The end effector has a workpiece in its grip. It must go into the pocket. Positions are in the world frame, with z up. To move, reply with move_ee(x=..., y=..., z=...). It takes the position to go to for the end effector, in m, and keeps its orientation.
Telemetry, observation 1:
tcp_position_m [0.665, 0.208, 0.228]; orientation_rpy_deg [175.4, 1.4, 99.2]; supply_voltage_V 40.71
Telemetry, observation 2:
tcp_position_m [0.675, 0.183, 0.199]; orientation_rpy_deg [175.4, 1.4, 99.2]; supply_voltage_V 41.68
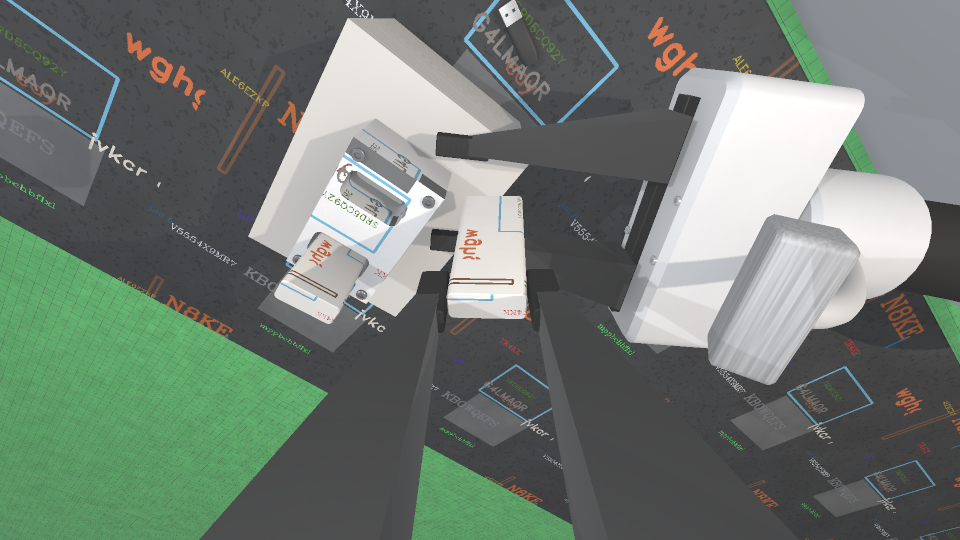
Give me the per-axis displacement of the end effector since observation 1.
[0.010, -0.025, -0.029]
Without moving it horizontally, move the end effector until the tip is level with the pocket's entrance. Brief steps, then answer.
Now at [0.675, 0.183, 0.199]
Move by [0.000, 0.000, -0.001]
x: 0.675 + 0.000 = 0.675
y: 0.183 + 0.000 = 0.183
z: 0.199 - 0.001 = 0.198
Answer: move_ee(x=0.675, y=0.183, z=0.198)
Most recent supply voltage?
41.68 V
